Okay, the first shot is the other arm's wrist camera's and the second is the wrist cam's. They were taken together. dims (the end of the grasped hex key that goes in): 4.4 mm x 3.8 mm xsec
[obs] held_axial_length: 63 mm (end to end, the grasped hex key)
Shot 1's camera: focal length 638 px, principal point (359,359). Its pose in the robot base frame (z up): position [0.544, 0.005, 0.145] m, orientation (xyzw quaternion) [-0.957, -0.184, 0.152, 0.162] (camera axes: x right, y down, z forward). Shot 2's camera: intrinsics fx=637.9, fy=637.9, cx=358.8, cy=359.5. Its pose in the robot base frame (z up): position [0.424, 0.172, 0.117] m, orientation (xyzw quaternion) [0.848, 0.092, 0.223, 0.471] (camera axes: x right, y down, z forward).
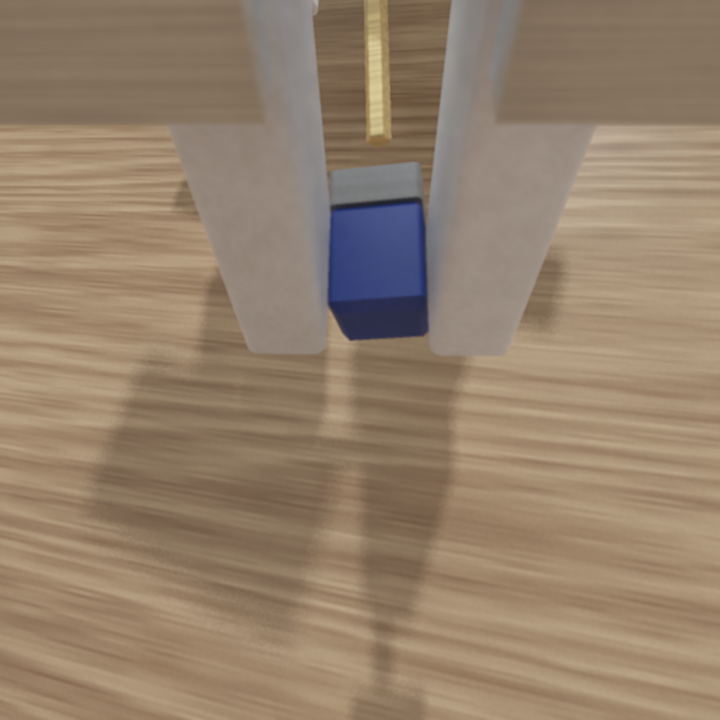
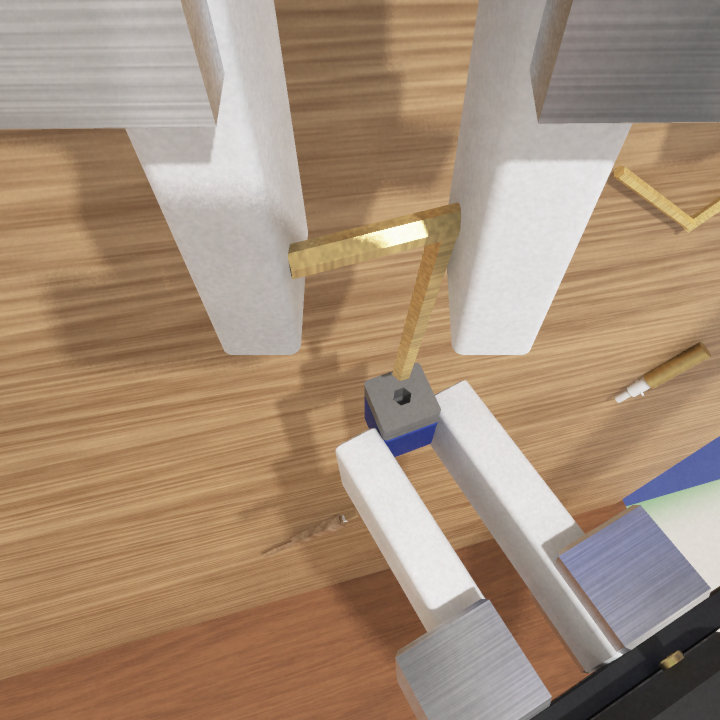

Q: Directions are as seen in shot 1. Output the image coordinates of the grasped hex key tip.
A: (379,141)
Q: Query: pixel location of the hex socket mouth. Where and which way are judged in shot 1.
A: (379,191)
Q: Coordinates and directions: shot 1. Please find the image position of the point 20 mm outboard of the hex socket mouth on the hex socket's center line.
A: (378,94)
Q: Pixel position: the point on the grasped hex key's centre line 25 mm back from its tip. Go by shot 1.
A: (376,19)
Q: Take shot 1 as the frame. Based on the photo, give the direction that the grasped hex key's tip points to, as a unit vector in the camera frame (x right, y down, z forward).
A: [0.01, 0.97, -0.23]
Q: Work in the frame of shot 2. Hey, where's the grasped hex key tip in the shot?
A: (401,372)
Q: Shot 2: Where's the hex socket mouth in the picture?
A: (402,396)
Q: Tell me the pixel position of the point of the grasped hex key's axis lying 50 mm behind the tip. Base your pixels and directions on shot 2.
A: (434,261)
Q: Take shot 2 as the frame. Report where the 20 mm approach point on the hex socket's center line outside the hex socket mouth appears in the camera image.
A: (407,359)
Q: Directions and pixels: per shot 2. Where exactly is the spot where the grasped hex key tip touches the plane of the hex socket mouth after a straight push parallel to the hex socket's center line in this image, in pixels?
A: (399,391)
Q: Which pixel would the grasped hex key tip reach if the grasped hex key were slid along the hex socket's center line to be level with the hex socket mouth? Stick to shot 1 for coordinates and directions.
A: (379,196)
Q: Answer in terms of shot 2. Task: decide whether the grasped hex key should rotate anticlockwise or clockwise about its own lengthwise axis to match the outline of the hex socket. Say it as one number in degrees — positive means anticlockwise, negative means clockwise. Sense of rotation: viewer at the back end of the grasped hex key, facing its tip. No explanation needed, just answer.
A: 4
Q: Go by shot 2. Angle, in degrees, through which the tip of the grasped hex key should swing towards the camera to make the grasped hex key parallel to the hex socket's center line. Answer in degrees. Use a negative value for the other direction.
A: 5
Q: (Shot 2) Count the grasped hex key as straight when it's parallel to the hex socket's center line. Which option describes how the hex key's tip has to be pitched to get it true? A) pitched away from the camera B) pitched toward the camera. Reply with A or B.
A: B
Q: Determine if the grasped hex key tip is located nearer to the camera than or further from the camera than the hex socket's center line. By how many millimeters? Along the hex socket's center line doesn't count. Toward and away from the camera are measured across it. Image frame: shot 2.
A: Further, 1.1 mm
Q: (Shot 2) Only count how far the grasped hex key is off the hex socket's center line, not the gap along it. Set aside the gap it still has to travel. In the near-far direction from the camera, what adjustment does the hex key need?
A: Move it nearer the camera.
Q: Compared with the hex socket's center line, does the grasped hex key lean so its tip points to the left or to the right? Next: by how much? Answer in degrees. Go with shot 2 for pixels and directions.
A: Left, 3°
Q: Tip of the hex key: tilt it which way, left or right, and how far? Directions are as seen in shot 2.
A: 3° to the right
